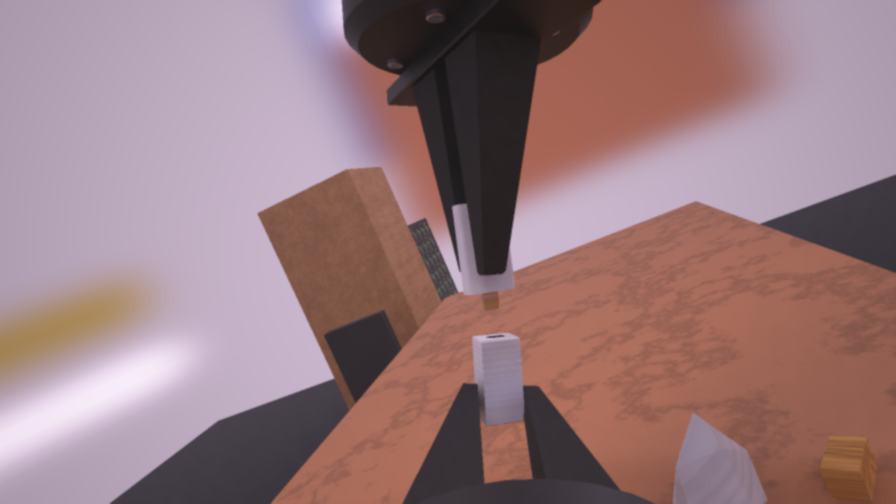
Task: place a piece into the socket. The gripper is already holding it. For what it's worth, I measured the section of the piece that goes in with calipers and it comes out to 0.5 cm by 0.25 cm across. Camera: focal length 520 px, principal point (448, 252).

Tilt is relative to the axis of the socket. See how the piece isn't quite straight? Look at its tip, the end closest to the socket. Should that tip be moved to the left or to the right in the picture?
Left
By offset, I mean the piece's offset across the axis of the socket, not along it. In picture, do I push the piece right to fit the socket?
Yes
